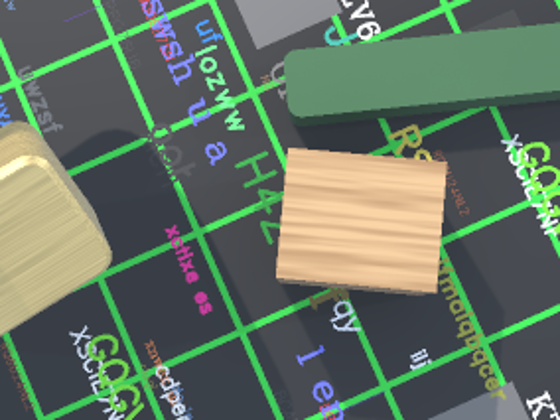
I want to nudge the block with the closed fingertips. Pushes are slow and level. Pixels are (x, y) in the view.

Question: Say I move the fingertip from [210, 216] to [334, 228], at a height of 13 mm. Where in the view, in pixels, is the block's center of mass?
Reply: [357, 226]

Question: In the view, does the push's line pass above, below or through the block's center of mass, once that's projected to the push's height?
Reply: Through it

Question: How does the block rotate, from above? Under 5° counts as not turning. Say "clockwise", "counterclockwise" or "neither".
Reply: neither
